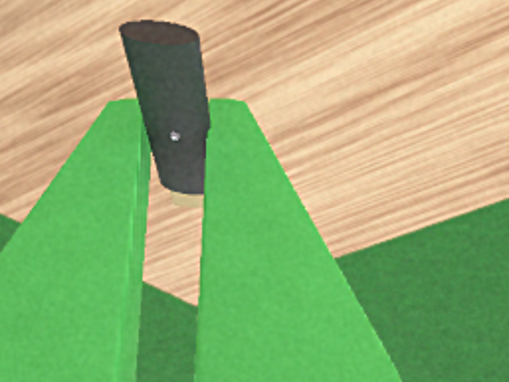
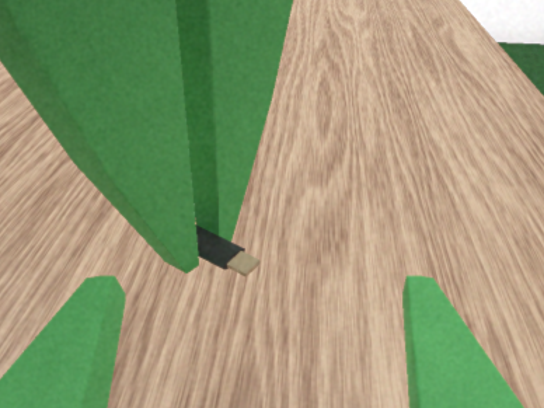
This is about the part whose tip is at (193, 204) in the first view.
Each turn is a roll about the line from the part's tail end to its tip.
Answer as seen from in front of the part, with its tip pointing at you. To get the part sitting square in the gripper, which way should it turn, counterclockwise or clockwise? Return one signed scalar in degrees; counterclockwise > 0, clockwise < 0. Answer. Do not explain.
-8

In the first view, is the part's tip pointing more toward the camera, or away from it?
away
